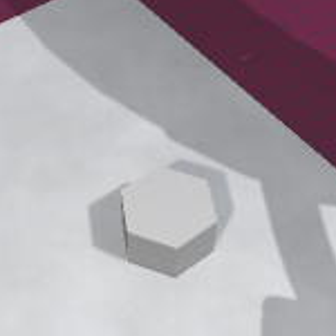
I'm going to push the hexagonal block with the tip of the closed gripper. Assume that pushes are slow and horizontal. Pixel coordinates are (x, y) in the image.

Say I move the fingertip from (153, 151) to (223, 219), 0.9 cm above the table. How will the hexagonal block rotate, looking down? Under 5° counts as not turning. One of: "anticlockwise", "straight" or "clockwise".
clockwise
